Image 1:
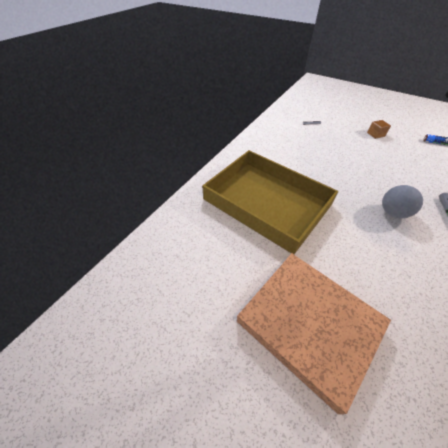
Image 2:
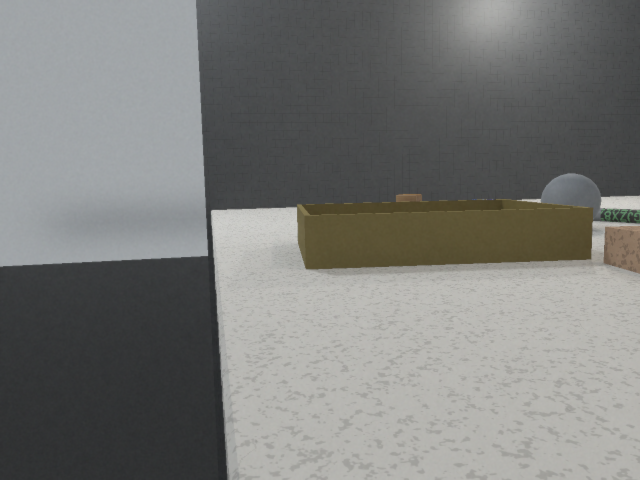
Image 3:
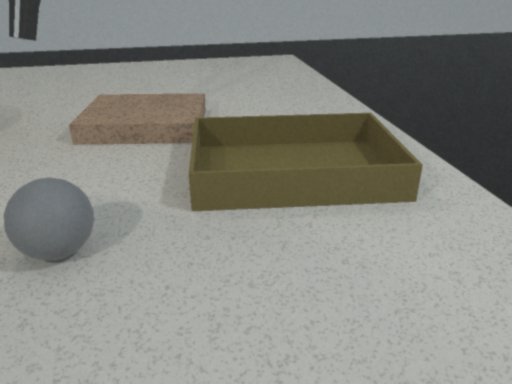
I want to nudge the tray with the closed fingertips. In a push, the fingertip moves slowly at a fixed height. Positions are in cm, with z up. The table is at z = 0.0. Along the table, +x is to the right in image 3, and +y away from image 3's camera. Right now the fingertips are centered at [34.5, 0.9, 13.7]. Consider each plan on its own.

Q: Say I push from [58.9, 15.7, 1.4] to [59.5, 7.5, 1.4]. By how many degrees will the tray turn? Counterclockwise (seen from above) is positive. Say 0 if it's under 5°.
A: -13

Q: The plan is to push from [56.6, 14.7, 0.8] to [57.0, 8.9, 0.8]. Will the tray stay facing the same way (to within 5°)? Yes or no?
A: Yes

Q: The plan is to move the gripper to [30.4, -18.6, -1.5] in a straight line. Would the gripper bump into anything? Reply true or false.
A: true
